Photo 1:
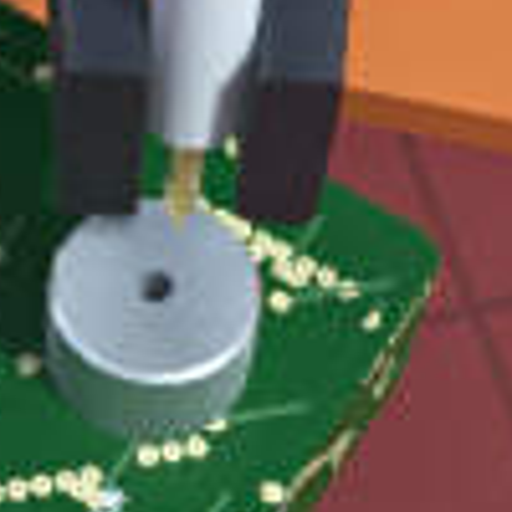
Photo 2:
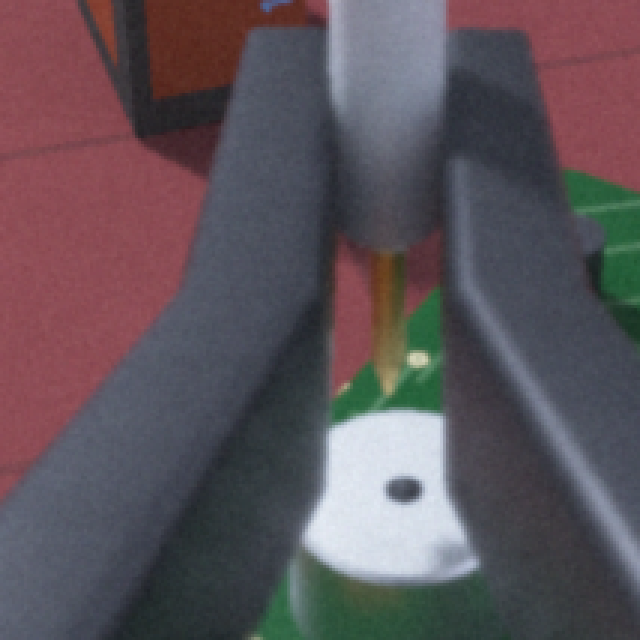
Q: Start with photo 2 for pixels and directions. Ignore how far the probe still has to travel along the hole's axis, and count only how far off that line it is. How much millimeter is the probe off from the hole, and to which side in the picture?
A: 1.0 mm to the left
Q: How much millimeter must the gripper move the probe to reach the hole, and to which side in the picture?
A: 1.0 mm to the right
